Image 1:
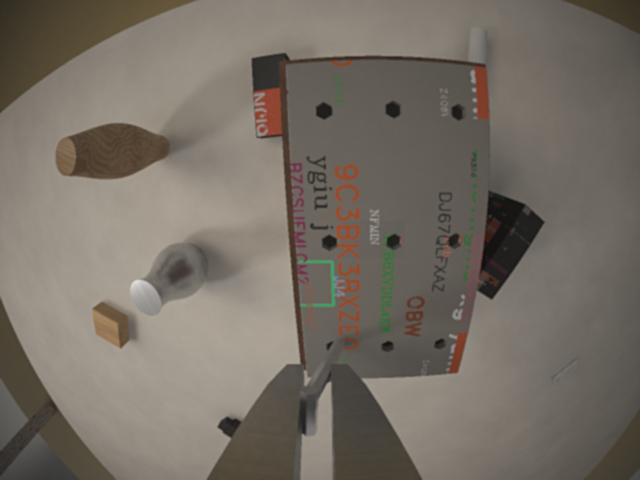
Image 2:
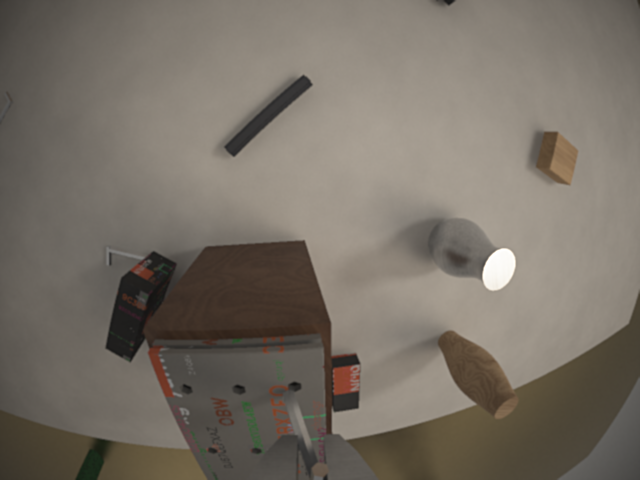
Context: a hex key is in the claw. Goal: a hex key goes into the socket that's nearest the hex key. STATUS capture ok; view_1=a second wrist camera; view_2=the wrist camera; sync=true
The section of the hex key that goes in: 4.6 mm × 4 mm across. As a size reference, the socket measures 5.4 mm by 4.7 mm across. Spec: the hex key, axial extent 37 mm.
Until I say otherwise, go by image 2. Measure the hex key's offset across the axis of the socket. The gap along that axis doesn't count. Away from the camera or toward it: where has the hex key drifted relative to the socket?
Away from it
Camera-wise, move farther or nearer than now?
Nearer
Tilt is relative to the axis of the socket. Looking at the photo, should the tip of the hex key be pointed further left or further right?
It should be pointed further right.
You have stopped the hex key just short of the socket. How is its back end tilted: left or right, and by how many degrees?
Right, 10°
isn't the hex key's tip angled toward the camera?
yes
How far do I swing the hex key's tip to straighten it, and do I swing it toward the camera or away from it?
12°, away from the camera
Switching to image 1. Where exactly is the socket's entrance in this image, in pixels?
x=332, y=346
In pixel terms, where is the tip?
x=339, y=343
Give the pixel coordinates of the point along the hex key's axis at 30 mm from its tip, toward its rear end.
x=314, y=388
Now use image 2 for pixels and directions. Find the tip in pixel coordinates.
x=287, y=392
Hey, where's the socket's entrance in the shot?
x=294, y=386
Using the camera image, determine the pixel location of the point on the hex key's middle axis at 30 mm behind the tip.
x=313, y=469
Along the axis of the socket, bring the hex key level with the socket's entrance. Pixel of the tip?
x=287, y=391
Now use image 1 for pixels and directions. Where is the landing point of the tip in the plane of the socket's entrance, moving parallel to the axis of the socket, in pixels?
x=340, y=342
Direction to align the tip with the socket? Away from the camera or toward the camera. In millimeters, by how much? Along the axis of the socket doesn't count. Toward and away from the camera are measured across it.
away, 2 mm
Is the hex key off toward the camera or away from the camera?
toward the camera
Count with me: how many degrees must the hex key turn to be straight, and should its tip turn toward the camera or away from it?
12 degrees, toward the camera.
